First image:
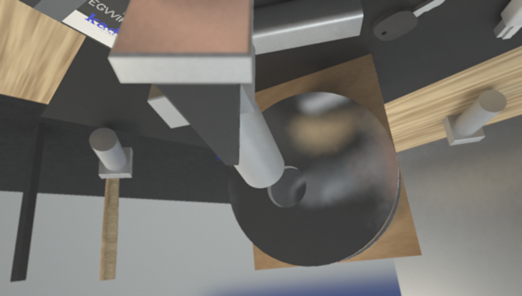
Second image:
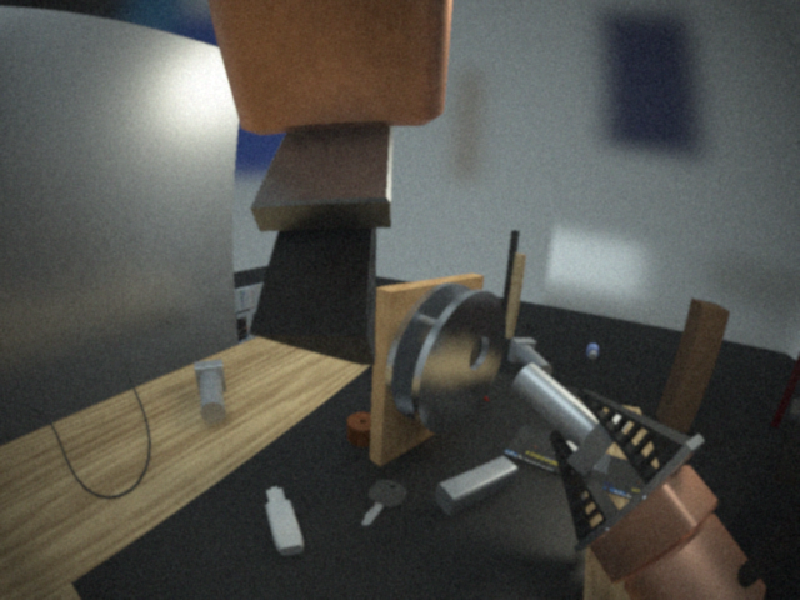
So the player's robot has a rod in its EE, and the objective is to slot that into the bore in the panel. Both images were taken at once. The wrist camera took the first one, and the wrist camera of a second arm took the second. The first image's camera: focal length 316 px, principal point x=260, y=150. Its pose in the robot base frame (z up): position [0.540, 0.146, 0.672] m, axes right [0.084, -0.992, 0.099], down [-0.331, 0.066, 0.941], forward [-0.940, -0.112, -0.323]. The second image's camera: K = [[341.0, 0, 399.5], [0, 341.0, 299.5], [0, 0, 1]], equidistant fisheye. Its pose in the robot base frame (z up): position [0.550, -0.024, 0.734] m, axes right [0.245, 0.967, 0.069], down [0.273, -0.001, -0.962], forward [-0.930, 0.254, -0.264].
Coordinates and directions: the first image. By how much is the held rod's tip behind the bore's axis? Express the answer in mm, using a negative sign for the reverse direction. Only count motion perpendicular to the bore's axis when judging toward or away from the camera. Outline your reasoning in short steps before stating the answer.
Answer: The first image: tip at x=263, y=168, bore at x=286, y=186
The second image: tip at x=523, y=376, bore at x=479, y=353
Let g be the gap along the axis, d the offset away from the first image's camera, and s the offset downward in the first image
s ≈ -4.6 mm
In the first image it looks 16.0 mm out along the axis: 0.4 g + 0.92 d + 0.02 s = 16.0
In the second image it looks 37.6 mm out along the axis: 0.9 g + 0.44 d + 0.06 s = 37.6
Solving: g = 42.6 mm, d = -1.0 mm
So: -1.0
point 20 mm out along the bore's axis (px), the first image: x=274, y=181
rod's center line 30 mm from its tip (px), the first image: x=245, y=138
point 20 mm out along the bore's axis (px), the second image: x=500, y=361
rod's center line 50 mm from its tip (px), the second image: x=573, y=419
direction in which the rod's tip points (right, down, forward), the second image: [-0.54, -0.50, 0.68]
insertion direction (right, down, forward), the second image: [-0.71, -0.23, 0.67]
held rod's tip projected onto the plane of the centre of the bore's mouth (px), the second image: x=476, y=358
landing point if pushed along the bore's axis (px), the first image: x=289, y=180

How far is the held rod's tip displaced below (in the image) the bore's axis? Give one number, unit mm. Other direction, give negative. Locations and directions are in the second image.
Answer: 4.5
